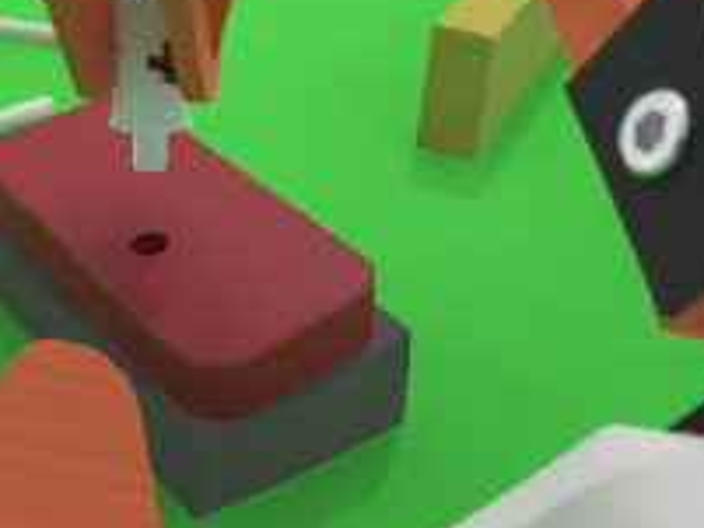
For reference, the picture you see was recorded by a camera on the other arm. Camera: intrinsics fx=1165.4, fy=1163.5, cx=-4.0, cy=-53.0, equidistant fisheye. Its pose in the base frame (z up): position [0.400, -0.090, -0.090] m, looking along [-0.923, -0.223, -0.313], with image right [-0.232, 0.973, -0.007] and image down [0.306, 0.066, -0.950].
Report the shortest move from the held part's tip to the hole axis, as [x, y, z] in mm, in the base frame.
[9.5, -0.1, -1.0]
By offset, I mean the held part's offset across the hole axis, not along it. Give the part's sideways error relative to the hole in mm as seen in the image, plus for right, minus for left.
+1.8 mm
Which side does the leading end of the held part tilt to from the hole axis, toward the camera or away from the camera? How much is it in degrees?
toward, 18°
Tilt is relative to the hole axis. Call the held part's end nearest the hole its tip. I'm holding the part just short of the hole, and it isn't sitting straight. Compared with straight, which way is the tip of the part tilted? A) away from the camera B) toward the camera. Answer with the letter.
B
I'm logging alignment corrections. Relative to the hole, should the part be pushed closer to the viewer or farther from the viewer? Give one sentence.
It should be pushed closer to the viewer.
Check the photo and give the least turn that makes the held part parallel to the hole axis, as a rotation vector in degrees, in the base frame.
[3, 19, 2]
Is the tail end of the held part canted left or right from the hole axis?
right
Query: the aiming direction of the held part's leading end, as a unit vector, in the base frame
[0.22, 0.07, -0.97]
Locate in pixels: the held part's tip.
(150, 167)
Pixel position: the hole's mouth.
(149, 244)
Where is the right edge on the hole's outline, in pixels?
(168, 242)
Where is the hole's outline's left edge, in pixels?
(130, 246)
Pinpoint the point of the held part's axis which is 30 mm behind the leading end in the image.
(149, 19)
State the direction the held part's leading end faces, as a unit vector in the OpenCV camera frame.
[0.03, 1.00, 0.08]
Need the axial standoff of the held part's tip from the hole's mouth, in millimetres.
12.1 mm
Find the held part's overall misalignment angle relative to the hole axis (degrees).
19°
